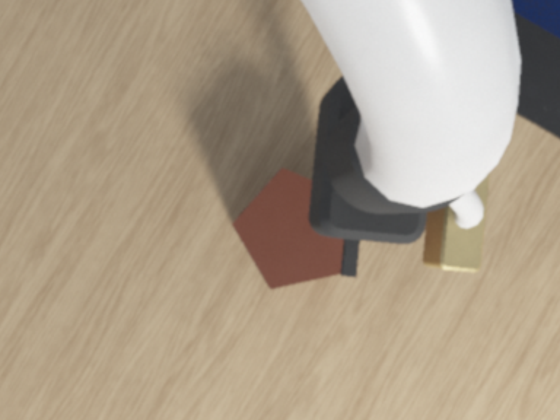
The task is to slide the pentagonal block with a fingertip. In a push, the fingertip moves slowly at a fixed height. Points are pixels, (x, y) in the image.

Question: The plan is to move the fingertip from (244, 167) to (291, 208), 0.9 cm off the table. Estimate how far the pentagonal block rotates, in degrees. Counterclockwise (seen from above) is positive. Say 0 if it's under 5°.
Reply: -13
